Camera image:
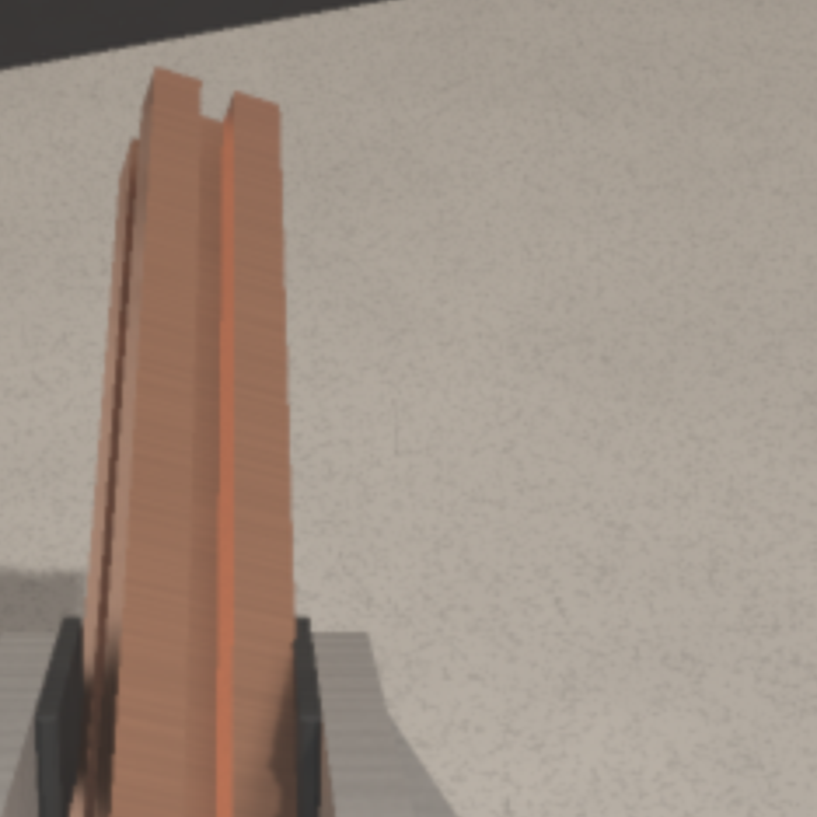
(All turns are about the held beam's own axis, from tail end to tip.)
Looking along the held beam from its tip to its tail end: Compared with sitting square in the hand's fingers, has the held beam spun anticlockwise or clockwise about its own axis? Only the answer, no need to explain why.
Anticlockwise

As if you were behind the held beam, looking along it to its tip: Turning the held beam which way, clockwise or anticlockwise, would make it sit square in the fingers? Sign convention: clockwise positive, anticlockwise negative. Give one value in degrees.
-19

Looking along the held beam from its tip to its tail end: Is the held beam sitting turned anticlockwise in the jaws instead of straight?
Yes

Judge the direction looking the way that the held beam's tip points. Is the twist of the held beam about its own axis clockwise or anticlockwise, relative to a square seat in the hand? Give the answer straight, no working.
Clockwise
